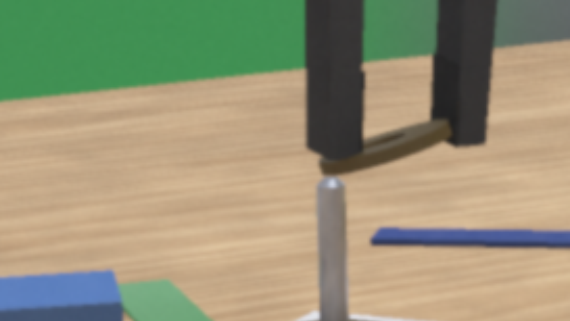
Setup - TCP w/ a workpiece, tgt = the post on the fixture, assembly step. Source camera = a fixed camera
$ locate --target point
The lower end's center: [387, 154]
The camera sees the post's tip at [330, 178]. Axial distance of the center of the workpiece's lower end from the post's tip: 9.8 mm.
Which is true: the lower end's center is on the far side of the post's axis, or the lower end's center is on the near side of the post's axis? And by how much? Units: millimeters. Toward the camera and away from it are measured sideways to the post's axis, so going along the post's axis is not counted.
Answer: Unclear from this view: somewhere between 20.0 mm to the near side and 7.0 mm to the near side. A closer look or another angle would help.
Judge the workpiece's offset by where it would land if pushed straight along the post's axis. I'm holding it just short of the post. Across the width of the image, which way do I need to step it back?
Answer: To the left.
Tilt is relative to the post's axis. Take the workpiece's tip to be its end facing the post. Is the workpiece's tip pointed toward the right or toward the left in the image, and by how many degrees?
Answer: Toward the right, 16°
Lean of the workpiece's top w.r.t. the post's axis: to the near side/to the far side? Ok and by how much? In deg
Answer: 4° to the far side
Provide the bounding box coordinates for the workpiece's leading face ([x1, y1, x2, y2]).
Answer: [322, 133, 452, 176]
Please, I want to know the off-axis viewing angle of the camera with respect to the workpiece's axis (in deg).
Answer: 83
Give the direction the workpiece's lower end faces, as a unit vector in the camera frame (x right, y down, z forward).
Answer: [0.30, 0.95, 0.12]
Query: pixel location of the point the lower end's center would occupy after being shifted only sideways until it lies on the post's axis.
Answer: [329, 145]
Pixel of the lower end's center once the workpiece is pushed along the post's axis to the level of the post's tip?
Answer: [387, 188]
